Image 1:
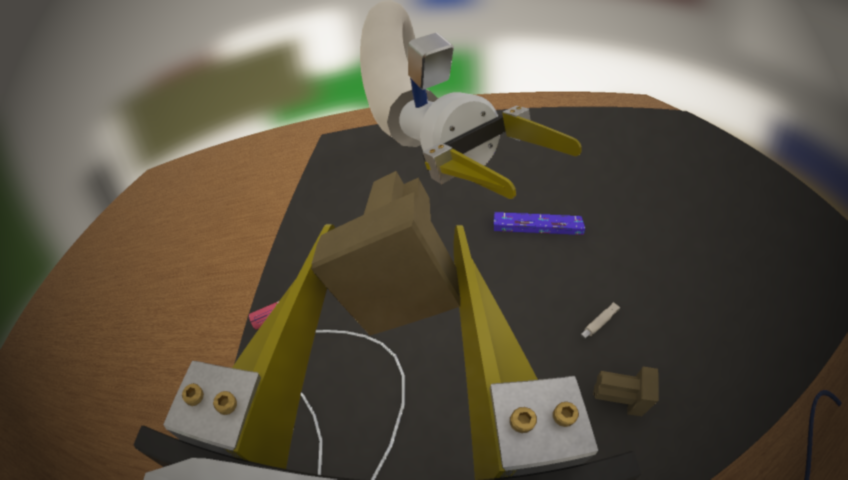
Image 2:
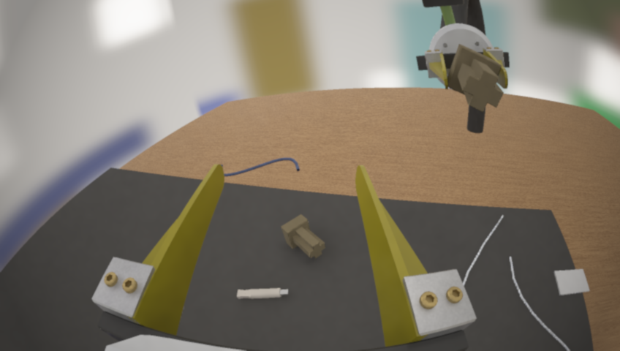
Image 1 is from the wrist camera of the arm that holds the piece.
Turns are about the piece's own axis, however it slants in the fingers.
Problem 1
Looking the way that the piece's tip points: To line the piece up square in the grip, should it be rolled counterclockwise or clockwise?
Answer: clockwise
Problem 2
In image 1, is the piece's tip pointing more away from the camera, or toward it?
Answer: away
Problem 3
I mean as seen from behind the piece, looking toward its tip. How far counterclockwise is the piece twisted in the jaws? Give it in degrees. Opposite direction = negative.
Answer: +27
